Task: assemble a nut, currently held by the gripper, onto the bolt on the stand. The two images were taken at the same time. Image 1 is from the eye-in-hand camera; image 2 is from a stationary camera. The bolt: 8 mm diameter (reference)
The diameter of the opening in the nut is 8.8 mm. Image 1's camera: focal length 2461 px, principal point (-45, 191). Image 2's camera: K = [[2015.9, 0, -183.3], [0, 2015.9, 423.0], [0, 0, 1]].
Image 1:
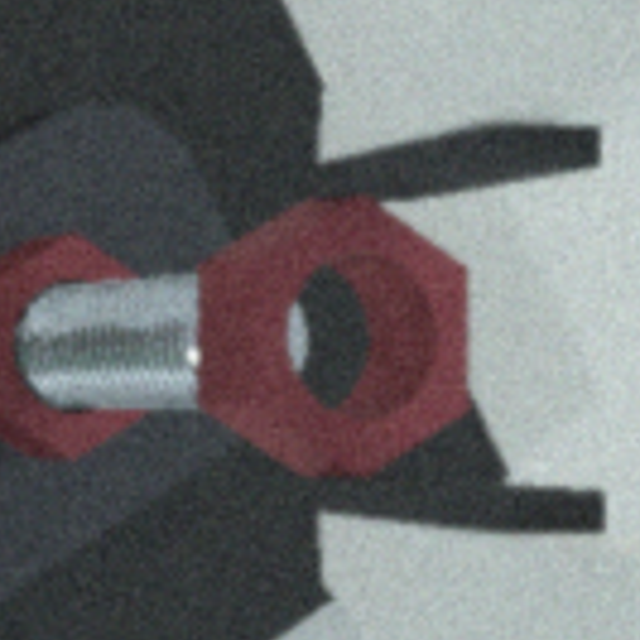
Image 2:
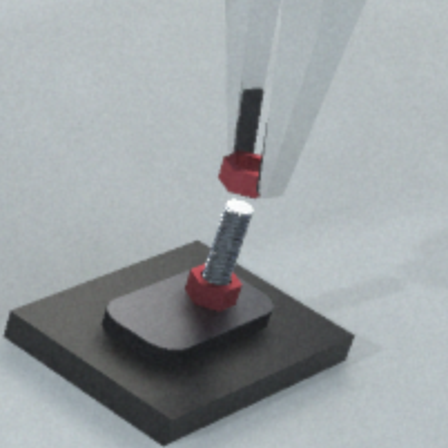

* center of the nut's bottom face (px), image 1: (299, 337)
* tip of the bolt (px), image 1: (249, 340)
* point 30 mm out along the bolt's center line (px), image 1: (584, 328)
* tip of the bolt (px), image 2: (239, 206)
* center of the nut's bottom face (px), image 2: (244, 185)
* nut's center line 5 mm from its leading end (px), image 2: (249, 169)
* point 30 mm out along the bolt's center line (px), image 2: (272, 107)
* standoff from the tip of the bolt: 6.4 mm
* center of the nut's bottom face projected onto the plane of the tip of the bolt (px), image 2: (237, 206)
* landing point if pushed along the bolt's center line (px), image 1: (239, 339)
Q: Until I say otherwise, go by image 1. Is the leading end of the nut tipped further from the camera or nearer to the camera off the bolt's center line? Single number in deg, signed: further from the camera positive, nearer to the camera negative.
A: 2.5
